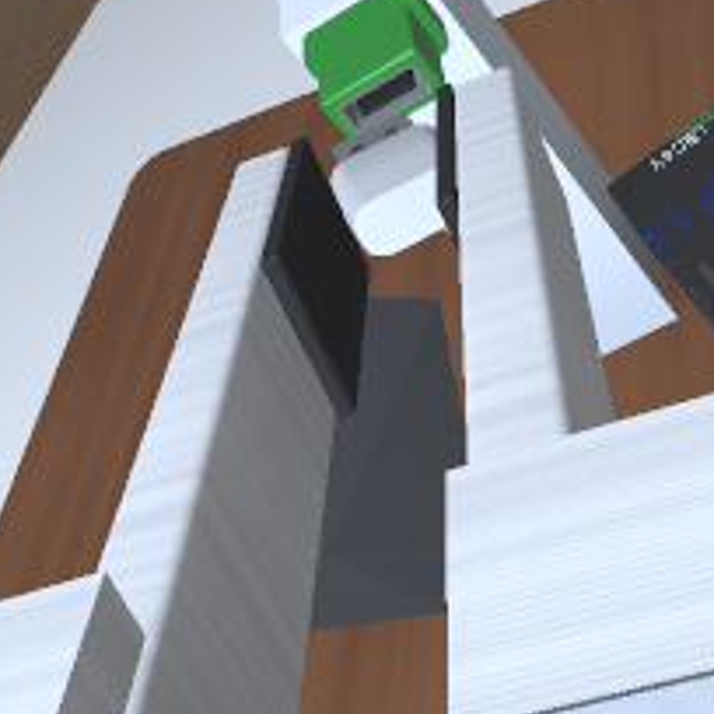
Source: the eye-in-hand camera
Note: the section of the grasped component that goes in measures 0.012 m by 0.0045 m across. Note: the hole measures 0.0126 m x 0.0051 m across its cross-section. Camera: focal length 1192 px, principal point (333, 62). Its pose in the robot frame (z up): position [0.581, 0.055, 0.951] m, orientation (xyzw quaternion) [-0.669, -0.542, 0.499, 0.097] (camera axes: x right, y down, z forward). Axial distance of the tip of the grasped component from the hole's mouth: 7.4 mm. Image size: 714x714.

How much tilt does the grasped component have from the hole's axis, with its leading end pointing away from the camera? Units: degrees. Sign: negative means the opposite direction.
20
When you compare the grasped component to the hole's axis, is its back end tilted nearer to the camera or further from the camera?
nearer
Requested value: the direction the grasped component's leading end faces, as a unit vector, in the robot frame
[-0.87, -0.43, -0.24]
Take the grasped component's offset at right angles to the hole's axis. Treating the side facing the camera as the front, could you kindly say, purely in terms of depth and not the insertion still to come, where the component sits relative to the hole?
Behind it
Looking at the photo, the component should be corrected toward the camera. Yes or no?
Yes
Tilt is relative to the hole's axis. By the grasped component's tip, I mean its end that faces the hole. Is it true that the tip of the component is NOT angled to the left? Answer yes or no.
no
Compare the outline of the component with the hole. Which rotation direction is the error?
Clockwise
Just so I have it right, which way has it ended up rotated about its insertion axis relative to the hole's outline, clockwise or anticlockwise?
Clockwise
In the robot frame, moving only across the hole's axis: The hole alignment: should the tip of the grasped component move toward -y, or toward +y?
+y
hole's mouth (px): (384, 99)
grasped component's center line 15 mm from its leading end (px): (393, 173)
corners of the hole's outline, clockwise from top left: (340, 109), (411, 67), (429, 90), (359, 131)
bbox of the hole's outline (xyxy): [340, 67, 429, 131]
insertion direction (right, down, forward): [-0.06, -0.55, 0.83]
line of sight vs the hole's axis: 36°
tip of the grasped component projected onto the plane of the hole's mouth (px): (369, 112)
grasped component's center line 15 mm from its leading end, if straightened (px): (384, 209)
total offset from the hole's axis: 3 mm
